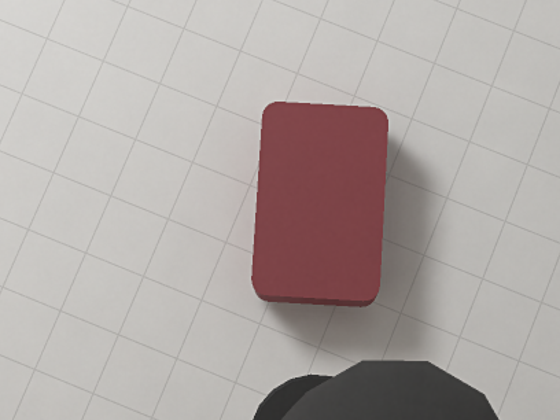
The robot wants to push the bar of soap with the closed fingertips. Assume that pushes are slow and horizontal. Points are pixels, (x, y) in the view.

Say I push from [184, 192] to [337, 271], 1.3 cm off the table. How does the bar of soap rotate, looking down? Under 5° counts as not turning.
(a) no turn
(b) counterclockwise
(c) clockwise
b

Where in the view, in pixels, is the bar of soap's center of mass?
[320, 205]

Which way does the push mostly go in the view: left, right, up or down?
right
